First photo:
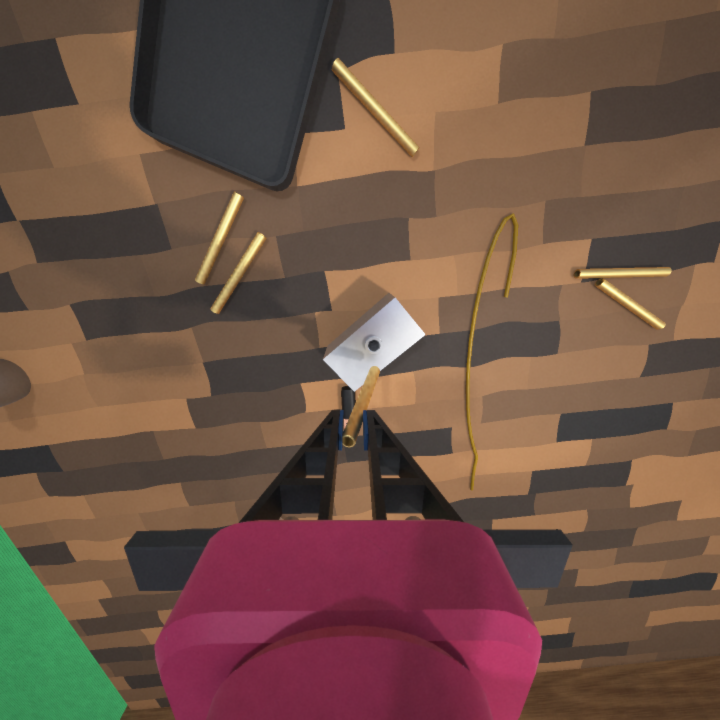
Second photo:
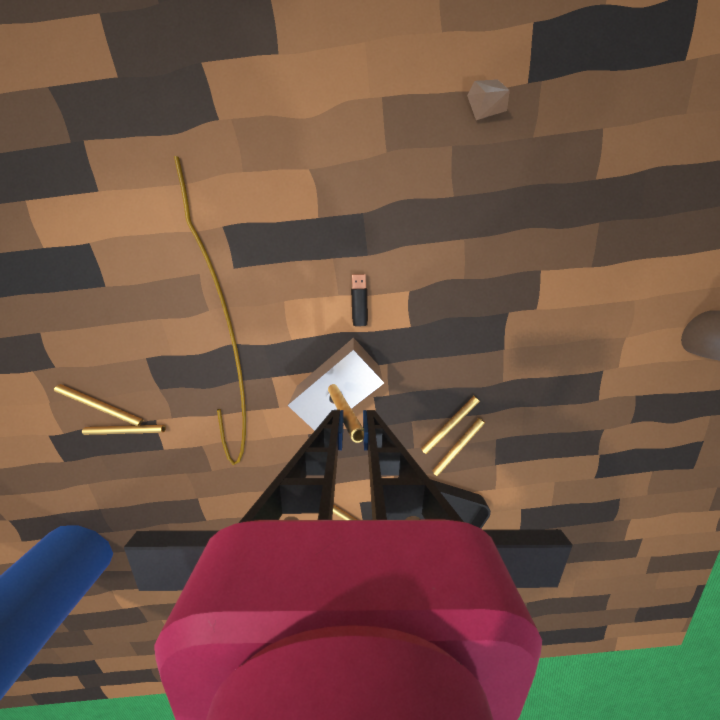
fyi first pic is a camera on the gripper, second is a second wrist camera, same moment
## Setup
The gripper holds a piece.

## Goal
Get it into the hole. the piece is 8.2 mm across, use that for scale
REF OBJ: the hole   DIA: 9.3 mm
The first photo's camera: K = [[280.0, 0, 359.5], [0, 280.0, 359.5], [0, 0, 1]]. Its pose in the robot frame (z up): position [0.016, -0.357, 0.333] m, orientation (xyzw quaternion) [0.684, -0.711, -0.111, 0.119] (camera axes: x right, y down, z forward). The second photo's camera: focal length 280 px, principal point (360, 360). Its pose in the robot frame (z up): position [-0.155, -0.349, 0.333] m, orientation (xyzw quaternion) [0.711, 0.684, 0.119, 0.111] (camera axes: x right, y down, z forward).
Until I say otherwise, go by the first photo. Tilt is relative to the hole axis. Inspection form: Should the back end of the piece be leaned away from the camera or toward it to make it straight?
The back end should be leaned 3.8° toward the camera.

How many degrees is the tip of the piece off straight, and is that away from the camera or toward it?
3.8°, toward the camera

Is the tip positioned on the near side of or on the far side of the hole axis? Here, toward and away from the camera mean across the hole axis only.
far side

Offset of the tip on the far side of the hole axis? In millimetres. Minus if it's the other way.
15.4

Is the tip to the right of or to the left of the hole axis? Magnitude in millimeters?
3.3 mm left

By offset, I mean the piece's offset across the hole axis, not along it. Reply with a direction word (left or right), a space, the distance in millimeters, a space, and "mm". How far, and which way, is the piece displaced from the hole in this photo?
left 3.3 mm

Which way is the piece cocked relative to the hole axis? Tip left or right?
right

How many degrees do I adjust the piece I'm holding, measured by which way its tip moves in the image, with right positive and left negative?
-14.8°

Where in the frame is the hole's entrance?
(373, 345)

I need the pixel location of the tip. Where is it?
(374, 370)

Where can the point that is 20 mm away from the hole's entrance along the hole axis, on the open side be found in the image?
(375, 353)

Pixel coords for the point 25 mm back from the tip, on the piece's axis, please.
(368, 386)

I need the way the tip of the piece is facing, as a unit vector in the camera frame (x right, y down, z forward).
[0.22, -0.42, 0.88]

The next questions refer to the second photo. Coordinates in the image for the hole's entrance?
(334, 398)

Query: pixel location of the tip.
(333, 388)

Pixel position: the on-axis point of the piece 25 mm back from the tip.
(338, 399)

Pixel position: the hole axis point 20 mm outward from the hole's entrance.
(333, 409)

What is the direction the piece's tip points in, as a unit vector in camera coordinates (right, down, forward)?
[-0.25, -0.20, 0.95]

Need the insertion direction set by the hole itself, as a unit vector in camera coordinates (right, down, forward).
[-0.02, -0.32, 0.95]

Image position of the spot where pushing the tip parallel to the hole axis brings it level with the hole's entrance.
(334, 381)

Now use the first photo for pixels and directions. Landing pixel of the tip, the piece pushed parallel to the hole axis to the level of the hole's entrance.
(373, 364)
